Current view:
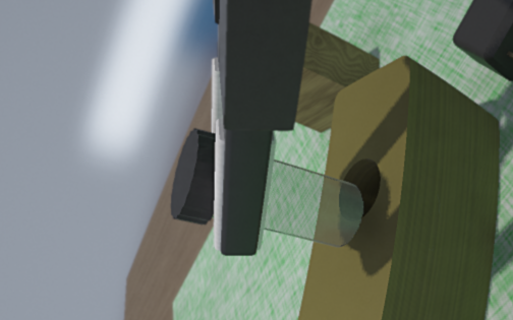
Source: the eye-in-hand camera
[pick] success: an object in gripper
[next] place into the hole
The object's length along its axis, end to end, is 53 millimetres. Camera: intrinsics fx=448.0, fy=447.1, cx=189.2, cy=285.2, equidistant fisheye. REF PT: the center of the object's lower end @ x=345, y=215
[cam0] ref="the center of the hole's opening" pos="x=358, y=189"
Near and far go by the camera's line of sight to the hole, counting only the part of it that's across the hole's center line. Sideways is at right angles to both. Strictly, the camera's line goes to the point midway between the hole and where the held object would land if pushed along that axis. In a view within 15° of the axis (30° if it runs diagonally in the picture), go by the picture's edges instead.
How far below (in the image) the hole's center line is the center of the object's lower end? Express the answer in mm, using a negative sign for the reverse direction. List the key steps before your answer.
Leading end at x=345, y=215, hole at x=358, y=189
Gap along the axis ≈ 7.8 mm
Pushed straight in, it lands at x=363, y=222
Its miss has a component of 28.8 px down in the image
Scale that way ≈ 2.98 px/mm
Offset = 28.8 / 2.98 = 9.7 mm
So: +9.7

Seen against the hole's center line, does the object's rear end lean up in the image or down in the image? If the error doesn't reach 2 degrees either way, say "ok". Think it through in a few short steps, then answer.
Leading end at x=345, y=215
50 mm back along its center line: x=194, y=175
If it were straight, that would be at x=198, y=166
The difference has a component of 10.7 px down in the image
At about 3.6 px/mm, that's 10.7 / 3.6 = 3.0 mm
Its rear end leans asin(3.0 / 50) = 3° that way, so its leading end points up in the image
So: down

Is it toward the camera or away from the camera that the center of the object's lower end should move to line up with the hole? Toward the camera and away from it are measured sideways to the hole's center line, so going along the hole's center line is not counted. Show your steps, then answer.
Leading end at x=345, y=215, hole at x=358, y=189
Gap along the axis ≈ 7.8 mm
Pushed straight in, it lands at x=363, y=222
Its miss has a component of 16.6 px toward the camera
Scale that way ≈ 1.72 px/mm
Offset = 16.6 / 1.72 = 9.7 mm
So: away
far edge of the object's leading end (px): x=331, y=209
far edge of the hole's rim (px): x=341, y=184
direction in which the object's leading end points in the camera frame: [0.95, 0.17, 0.26]
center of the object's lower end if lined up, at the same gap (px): x=340, y=182
